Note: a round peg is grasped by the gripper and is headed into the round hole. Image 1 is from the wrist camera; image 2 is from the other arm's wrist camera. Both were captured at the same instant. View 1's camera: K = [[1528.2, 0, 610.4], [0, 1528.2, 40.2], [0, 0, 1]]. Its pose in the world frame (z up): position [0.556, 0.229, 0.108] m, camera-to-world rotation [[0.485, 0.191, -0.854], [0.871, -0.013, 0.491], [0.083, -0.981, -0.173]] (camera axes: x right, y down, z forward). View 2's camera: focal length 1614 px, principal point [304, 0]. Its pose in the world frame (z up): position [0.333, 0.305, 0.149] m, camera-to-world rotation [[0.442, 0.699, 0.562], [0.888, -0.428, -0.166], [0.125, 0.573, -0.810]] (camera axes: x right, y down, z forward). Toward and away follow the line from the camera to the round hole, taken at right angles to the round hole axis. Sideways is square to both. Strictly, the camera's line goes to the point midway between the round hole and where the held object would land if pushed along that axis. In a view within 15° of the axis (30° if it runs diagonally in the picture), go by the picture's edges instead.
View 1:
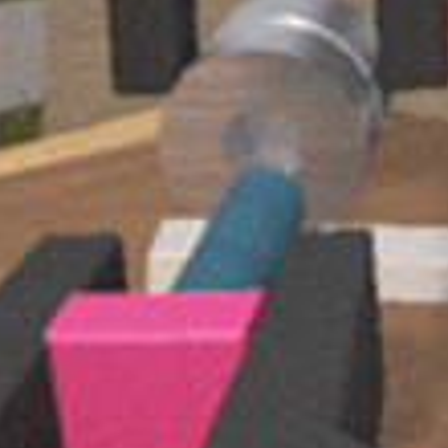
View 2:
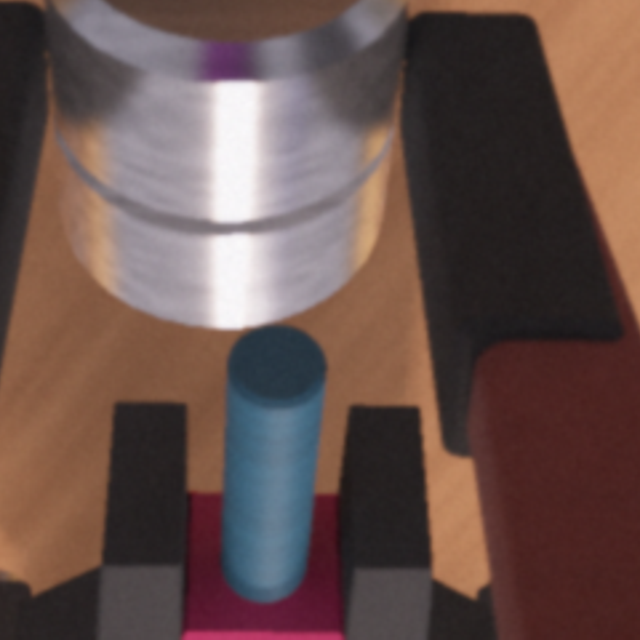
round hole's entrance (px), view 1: [261, 147]
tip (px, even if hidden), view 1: [266, 203]
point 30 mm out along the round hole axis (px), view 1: [188, 278]
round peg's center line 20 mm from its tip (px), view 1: [214, 304]
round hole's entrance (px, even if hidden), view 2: [222, 192]
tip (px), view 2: [277, 362]
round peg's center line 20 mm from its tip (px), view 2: [267, 497]
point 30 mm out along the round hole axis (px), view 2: [216, 429]
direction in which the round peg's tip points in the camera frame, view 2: [0.05, -0.73, -0.69]
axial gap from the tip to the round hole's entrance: 17.9 mm
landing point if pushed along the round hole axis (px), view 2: [287, 211]
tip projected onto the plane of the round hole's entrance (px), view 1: [302, 132]

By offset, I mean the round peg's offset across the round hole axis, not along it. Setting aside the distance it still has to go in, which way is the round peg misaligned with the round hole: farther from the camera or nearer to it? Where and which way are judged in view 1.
Nearer

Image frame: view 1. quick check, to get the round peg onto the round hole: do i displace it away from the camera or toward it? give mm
away from the camera, 3.6 mm

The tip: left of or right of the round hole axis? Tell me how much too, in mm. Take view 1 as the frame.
3.0 mm right

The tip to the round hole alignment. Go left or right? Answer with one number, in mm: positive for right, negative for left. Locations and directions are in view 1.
-3.0

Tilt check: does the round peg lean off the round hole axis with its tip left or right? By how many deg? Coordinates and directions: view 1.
0°
